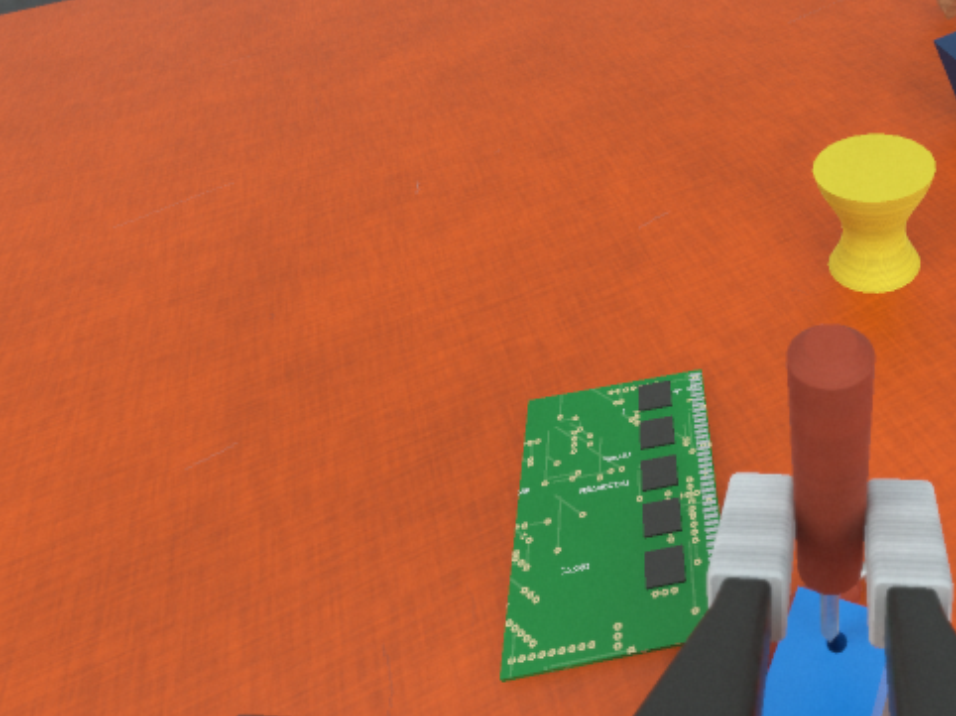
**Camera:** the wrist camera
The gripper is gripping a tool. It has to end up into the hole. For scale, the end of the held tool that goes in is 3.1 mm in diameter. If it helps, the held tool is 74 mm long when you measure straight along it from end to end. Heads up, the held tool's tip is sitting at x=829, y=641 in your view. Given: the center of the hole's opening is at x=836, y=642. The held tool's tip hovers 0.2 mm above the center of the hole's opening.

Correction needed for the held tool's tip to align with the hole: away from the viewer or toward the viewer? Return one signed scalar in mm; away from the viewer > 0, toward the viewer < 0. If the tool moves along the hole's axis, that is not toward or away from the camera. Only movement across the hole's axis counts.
0
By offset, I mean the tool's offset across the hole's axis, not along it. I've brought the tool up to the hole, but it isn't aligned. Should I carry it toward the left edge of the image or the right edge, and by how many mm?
The right edge, 1 mm
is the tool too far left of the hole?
yes
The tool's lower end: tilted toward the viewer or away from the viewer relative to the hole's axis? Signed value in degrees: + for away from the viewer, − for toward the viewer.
0
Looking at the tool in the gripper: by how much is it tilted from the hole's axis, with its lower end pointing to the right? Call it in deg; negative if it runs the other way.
-2
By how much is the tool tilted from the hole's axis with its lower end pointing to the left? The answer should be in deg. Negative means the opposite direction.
2
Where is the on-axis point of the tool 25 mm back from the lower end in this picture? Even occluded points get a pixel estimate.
x=829, y=569
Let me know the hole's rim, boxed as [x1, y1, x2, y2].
[825, 631, 847, 653]
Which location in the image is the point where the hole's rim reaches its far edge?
x=835, y=631
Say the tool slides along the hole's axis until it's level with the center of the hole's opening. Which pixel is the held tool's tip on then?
x=829, y=641
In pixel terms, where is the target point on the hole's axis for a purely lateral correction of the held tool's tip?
x=836, y=641
